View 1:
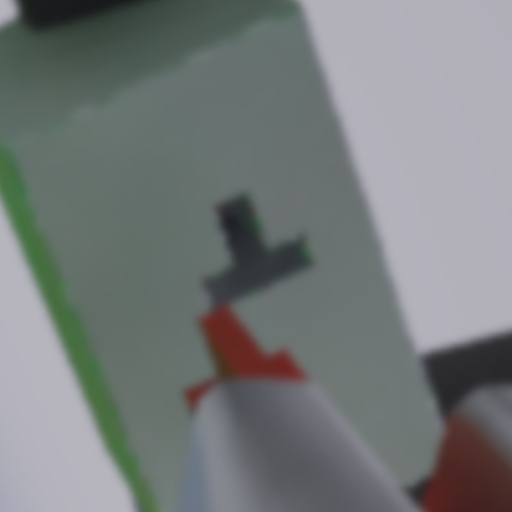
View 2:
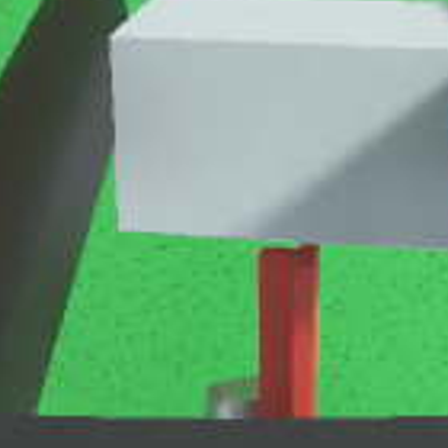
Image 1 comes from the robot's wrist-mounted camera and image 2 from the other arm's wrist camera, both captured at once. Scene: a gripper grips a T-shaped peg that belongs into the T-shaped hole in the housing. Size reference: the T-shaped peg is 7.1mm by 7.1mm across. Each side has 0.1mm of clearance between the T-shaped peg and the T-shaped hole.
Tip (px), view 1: (226, 353)
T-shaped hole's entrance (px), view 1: (247, 245)
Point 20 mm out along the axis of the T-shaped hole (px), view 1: (355, 364)
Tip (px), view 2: (288, 249)
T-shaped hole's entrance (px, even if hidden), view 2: (256, 211)
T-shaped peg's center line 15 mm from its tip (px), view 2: (287, 356)
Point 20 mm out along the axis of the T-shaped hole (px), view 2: (258, 361)
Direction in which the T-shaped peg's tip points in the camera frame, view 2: [0.01, -0.95, -0.30]
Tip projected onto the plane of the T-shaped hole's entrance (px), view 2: (288, 196)
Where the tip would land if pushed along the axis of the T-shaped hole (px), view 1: (194, 313)
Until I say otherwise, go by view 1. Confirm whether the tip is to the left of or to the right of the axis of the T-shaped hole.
Left
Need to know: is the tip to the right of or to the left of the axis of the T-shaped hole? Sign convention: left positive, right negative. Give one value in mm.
2.9
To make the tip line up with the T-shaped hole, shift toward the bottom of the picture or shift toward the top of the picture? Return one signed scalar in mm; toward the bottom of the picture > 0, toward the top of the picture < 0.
-4.9
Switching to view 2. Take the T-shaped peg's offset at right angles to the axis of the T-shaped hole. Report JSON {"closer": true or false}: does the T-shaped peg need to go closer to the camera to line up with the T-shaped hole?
{"closer": true}
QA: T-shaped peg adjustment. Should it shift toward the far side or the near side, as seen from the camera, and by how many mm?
Near side, 4.2 mm
